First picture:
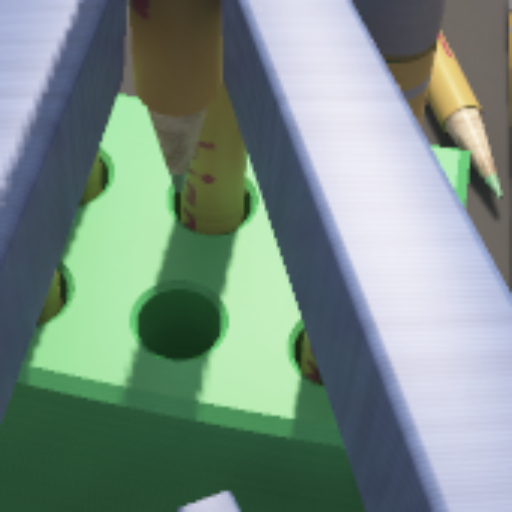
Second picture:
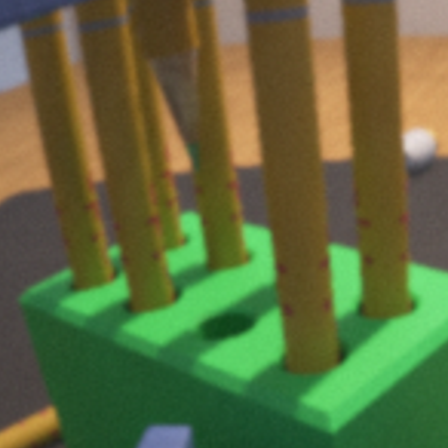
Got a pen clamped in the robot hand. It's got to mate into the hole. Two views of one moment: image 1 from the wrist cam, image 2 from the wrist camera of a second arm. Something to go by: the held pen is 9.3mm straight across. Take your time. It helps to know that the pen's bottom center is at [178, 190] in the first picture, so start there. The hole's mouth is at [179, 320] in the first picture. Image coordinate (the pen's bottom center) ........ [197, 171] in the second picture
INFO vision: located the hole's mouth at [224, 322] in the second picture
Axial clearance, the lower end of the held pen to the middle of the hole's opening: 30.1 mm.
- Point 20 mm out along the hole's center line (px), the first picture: [180, 236]
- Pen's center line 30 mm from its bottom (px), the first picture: [176, 32]
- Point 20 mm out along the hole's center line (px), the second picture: [207, 224]
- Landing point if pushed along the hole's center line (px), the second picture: [222, 323]
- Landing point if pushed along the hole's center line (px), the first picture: [177, 322]
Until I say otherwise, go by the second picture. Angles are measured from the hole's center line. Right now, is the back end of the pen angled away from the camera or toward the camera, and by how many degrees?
Toward the camera, 4 degrees
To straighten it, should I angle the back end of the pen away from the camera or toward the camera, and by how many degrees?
Away from the camera, 4 degrees
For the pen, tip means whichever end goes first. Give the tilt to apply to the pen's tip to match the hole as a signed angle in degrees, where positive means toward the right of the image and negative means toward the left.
-4°
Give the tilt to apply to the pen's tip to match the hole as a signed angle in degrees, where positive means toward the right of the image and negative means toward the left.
-4°
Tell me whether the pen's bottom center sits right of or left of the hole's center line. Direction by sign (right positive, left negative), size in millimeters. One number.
-0.4
